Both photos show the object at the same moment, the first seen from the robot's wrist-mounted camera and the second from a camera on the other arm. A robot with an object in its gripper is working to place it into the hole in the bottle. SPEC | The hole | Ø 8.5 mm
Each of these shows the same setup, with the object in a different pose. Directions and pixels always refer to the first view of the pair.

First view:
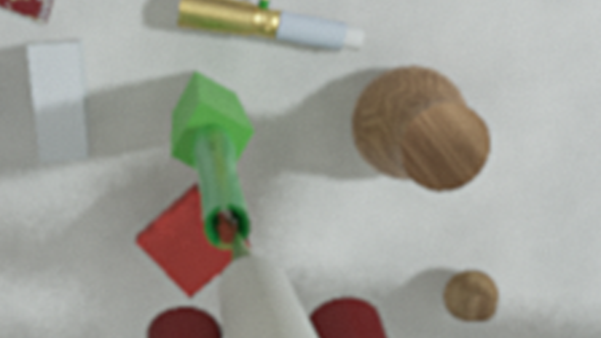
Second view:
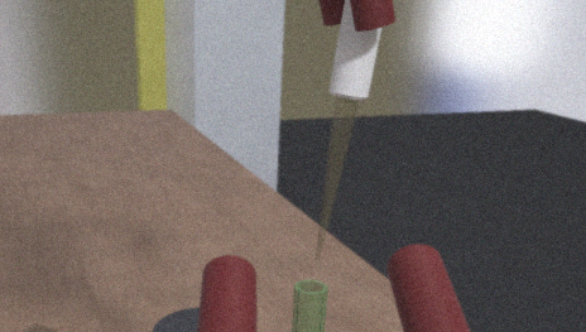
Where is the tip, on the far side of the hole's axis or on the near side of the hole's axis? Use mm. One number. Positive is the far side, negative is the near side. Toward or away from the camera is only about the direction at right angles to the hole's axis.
-0.8
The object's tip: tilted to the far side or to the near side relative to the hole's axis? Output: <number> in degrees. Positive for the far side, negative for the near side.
7
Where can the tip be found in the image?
(236, 235)
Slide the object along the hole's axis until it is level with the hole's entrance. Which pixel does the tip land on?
(233, 222)

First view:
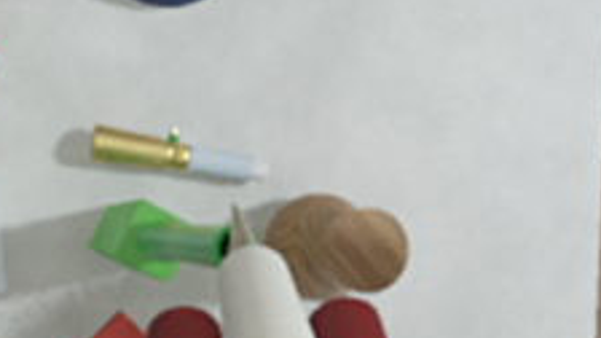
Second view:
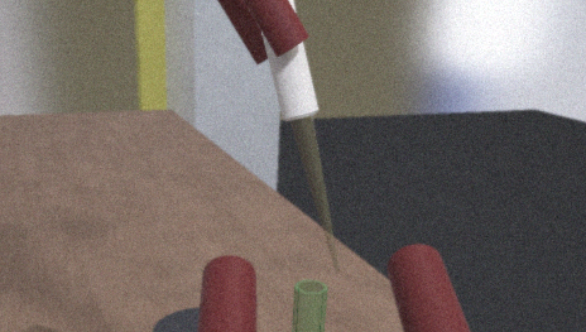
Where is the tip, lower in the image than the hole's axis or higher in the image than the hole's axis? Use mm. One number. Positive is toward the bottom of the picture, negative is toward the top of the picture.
-9.6
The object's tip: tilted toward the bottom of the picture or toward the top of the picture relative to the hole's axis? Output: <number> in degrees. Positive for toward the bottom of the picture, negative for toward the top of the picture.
-14
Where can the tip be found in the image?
(234, 206)
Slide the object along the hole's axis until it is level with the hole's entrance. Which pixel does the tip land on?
(229, 206)

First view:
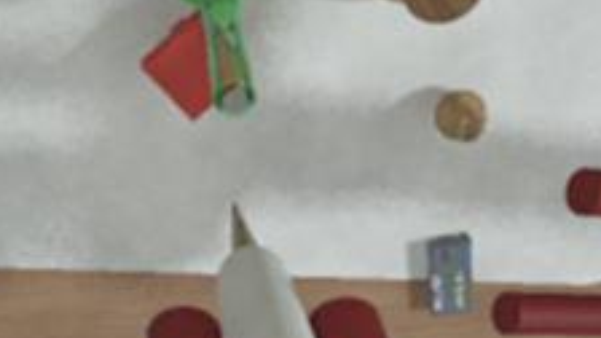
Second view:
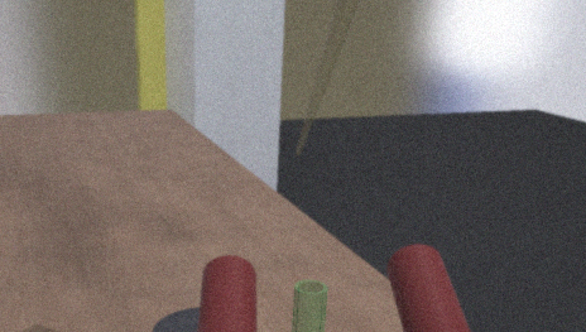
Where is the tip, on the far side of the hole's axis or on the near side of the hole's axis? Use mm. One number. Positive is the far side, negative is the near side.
6.2
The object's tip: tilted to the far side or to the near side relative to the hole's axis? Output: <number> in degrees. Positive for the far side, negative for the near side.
16
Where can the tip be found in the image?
(234, 206)
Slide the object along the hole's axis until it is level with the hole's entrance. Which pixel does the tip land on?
(224, 122)

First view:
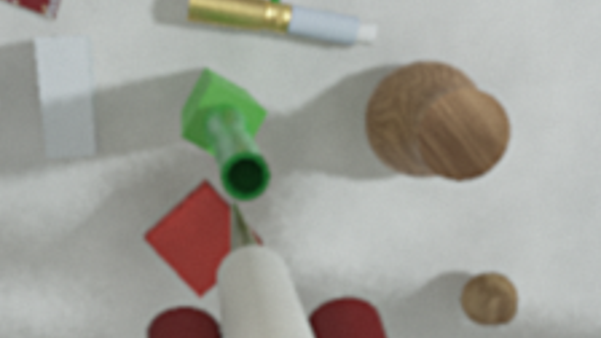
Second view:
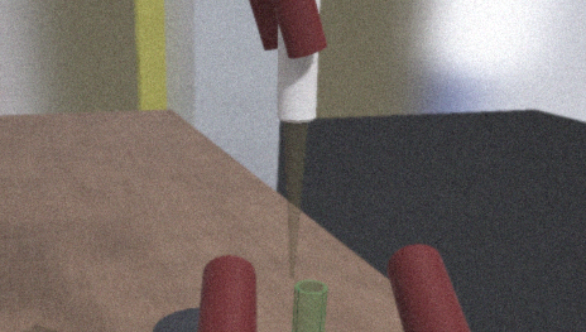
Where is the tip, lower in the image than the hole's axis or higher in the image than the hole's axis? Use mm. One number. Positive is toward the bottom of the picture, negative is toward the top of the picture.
6.1
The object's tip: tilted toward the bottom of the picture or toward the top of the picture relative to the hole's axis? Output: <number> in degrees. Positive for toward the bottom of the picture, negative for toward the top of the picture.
-2
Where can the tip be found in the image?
(234, 206)
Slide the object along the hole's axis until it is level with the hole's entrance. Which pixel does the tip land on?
(233, 203)

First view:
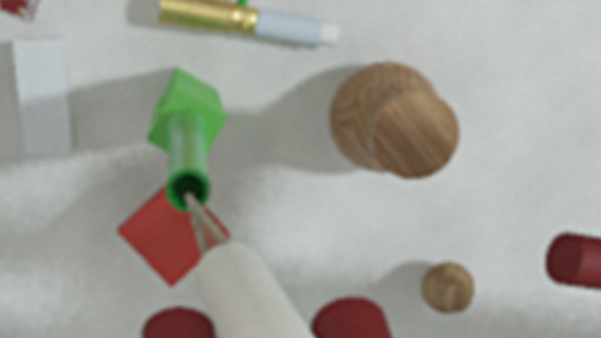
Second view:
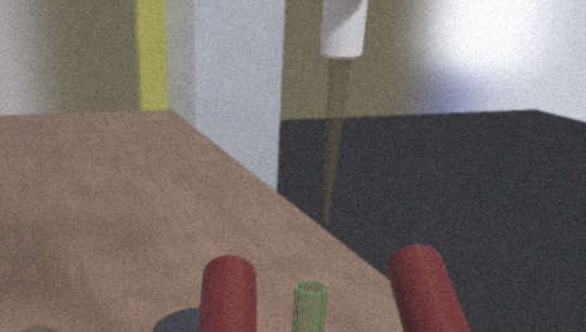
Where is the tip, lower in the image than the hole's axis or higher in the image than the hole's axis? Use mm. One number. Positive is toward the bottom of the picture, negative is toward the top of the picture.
-3.4
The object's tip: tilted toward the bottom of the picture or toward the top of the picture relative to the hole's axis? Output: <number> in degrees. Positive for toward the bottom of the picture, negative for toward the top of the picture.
-2
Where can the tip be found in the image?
(188, 197)
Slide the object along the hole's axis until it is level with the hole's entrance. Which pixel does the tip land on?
(188, 176)

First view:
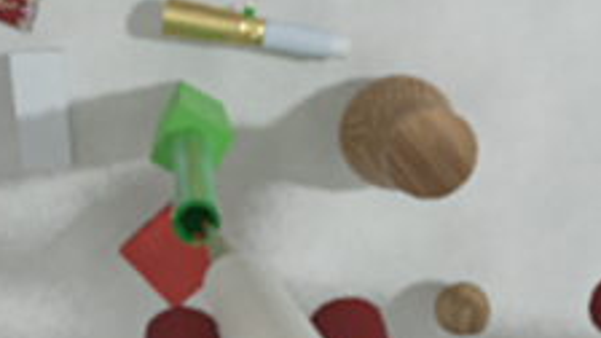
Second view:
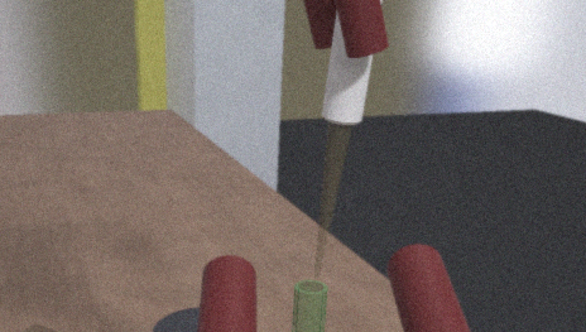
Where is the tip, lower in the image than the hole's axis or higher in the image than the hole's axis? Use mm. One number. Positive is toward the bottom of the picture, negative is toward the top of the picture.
-0.9
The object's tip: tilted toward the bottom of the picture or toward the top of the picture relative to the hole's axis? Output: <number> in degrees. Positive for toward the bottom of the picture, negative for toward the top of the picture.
3
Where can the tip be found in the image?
(205, 223)
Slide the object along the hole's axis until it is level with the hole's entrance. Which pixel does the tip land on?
(204, 219)
